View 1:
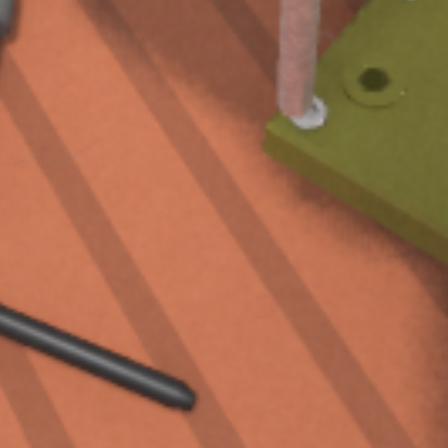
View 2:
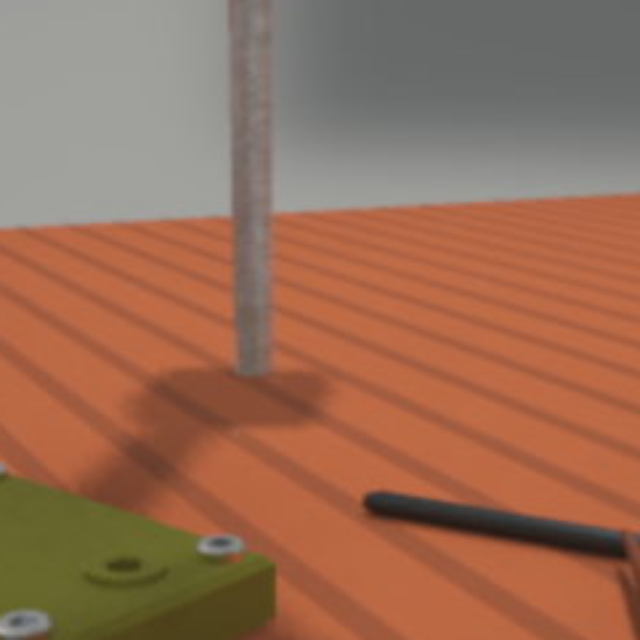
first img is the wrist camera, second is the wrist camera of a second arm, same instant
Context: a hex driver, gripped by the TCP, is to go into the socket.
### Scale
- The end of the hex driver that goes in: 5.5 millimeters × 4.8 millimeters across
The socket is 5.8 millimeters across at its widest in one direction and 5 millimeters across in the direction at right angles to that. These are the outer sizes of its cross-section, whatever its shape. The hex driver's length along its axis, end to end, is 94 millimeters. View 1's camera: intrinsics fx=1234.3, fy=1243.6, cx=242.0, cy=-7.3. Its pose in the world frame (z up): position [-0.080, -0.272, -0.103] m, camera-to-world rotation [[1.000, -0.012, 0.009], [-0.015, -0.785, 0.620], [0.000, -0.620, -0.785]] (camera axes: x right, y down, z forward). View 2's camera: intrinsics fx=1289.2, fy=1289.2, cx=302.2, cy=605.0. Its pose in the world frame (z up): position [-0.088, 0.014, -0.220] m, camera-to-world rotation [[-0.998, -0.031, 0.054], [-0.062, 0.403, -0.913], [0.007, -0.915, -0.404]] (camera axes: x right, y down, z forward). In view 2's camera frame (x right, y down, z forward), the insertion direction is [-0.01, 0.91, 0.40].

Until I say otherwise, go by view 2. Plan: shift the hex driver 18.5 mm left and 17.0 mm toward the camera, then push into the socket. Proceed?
No. Turn the hex driver 6° counterclockwise, as seen from its rear end. Then make that move, and slide it straight in.
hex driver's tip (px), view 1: (294, 105)
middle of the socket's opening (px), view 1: (374, 78)
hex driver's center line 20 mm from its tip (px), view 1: (299, 27)
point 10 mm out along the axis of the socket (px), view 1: (379, 45)
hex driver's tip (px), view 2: (253, 373)
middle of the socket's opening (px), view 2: (125, 563)
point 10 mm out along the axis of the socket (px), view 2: (121, 493)
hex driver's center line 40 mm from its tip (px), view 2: (250, 70)
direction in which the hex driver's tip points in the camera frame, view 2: [-0.01, 0.91, 0.40]
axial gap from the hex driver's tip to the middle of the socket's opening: 21.8 mm
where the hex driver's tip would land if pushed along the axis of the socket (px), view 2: (254, 517)
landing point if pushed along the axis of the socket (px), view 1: (290, 176)
